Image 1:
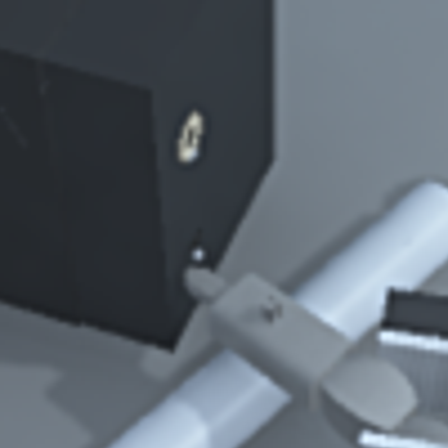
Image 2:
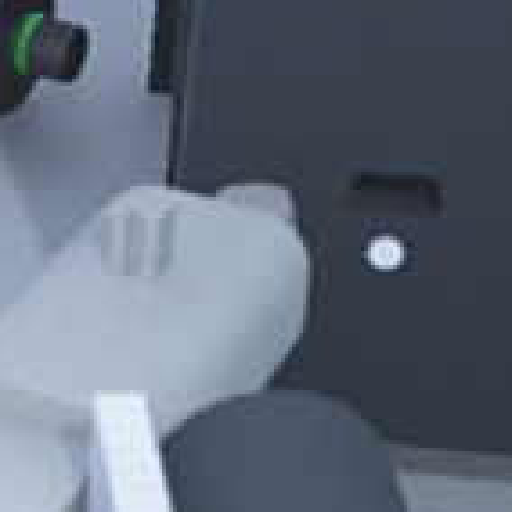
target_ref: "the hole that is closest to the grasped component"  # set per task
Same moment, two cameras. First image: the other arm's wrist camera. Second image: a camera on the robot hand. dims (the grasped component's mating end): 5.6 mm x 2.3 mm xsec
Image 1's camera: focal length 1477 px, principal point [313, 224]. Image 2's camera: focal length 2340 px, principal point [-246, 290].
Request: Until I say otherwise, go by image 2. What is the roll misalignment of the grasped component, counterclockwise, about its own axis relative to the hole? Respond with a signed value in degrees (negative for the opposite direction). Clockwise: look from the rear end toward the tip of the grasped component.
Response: 1
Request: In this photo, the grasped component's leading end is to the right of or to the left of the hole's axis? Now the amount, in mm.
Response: Left, 7.6 mm
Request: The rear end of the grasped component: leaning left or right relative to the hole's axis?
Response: Left
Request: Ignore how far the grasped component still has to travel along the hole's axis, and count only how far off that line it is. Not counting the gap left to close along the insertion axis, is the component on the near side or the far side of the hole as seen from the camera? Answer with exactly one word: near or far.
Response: near
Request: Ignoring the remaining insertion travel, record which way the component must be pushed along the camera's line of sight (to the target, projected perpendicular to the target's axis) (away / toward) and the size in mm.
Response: Away, 1.5 mm
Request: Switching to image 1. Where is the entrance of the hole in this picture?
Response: [196, 240]
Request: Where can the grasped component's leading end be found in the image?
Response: [187, 271]
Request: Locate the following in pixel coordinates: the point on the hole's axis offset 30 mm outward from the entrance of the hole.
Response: [343, 284]
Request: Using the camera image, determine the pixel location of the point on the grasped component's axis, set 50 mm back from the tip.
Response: [394, 421]
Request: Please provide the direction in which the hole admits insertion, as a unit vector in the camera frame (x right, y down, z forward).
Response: [-0.94, -0.27, 0.21]
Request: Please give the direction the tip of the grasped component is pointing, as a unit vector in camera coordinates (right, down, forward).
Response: [-0.75, -0.51, 0.42]
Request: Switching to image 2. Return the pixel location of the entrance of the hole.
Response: [394, 194]
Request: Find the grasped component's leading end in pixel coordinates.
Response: [271, 193]
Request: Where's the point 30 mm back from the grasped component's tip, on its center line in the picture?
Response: [72, 417]
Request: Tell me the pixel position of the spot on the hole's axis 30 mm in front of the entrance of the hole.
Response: [420, 459]
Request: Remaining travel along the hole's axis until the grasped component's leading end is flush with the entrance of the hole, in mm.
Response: 1.5 mm
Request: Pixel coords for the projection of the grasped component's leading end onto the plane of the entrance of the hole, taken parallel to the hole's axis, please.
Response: [271, 181]
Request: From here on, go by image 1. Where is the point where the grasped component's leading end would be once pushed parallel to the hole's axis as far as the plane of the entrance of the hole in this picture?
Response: [180, 269]
